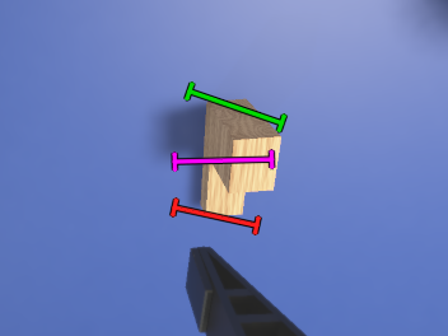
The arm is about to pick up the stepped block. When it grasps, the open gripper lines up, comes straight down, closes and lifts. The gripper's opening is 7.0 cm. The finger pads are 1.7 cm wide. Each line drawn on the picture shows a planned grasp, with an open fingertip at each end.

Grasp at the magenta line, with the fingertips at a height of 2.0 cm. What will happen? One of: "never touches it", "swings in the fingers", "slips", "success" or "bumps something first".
success
